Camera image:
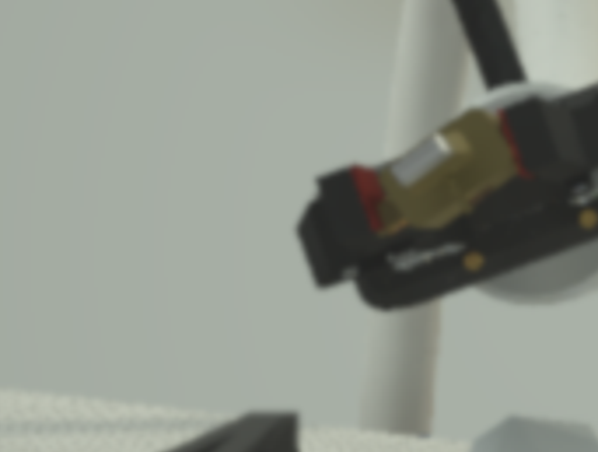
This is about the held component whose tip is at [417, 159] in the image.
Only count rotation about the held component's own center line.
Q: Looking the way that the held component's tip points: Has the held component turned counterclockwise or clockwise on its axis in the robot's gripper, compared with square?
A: Clockwise
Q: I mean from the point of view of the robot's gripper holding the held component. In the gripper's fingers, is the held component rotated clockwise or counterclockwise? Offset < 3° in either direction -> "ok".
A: Clockwise
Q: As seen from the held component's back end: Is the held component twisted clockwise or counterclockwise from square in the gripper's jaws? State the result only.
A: Clockwise
